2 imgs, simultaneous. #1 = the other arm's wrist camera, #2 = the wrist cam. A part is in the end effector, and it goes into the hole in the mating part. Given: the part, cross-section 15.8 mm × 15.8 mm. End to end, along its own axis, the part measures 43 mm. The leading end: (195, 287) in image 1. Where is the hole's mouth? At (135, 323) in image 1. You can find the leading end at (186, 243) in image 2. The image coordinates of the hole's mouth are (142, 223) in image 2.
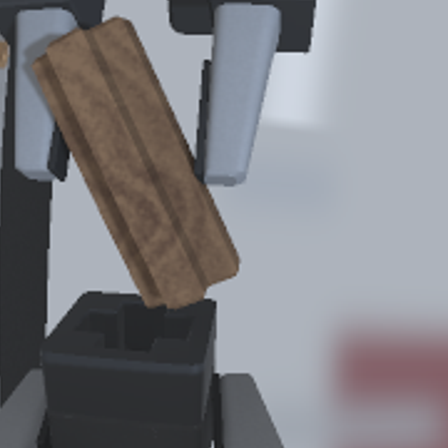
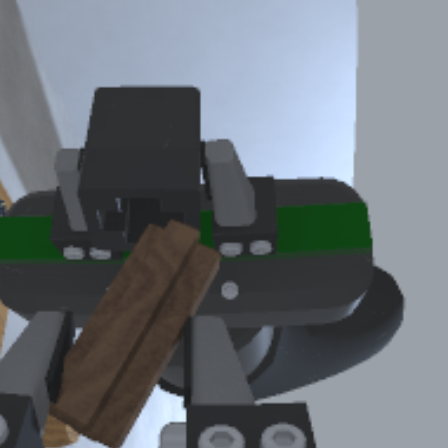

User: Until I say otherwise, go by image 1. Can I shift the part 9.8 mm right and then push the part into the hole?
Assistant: No. That move goes the wrong way. Swing the part's rear end 25° right and 5° to the near side, pivoting on its leading end. Move the part 9.8 mm left. Then slide it straight in.

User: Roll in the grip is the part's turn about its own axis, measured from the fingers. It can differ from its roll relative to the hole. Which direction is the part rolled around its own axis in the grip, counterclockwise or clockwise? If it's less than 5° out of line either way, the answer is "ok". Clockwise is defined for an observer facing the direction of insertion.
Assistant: ok
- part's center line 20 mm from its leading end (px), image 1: (142, 173)
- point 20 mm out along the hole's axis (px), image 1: (132, 202)
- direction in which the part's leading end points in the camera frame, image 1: [0.41, 0.89, 0.18]
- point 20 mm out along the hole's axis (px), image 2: (136, 308)
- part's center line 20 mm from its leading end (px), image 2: (139, 324)
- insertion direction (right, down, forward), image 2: [0.01, -0.78, 0.62]
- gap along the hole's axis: 6.1 mm
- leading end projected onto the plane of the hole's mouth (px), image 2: (186, 218)
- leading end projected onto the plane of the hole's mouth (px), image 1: (195, 322)
